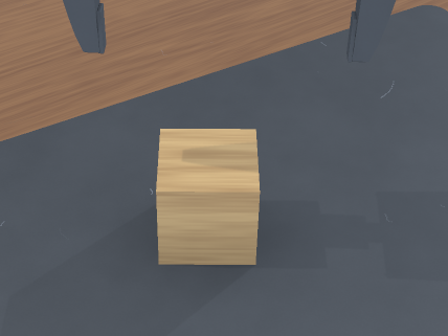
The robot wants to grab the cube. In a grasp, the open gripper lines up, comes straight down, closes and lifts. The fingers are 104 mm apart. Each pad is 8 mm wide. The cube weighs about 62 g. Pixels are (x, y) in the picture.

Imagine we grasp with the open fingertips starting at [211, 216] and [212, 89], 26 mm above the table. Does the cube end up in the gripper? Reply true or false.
false
